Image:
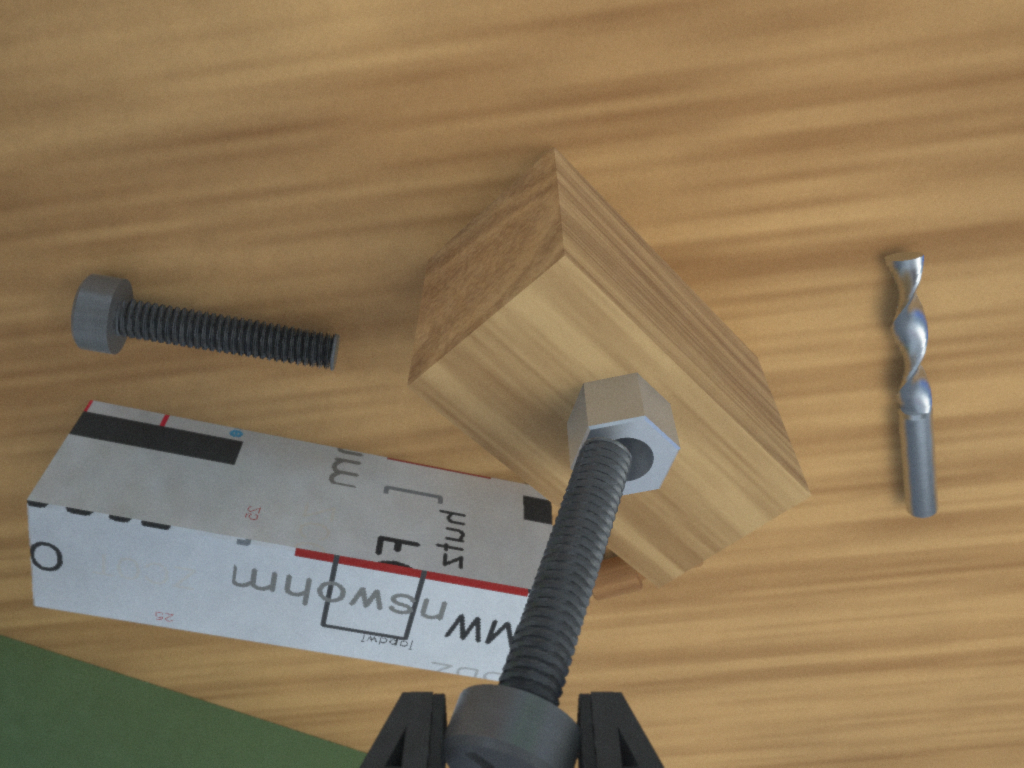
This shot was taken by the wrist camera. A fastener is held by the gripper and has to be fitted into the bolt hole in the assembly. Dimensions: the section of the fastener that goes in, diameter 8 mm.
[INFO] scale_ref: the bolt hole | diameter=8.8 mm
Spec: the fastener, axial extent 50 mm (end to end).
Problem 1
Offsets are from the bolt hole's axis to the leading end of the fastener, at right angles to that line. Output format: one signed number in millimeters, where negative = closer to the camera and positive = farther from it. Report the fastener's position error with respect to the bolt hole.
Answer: -4

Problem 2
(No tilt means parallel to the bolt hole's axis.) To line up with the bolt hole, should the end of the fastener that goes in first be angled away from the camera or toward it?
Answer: away

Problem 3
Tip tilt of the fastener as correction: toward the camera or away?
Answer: As correction, the tip should be tilted 7° away from the camera.

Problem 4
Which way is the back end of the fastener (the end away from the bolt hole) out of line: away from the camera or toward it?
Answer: Away from the camera

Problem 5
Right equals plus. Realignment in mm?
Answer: 3 mm

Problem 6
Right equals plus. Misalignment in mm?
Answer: -3 mm

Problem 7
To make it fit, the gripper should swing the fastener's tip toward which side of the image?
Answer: Left

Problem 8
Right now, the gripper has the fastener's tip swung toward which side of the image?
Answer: Right

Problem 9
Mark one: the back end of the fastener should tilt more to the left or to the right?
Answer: right
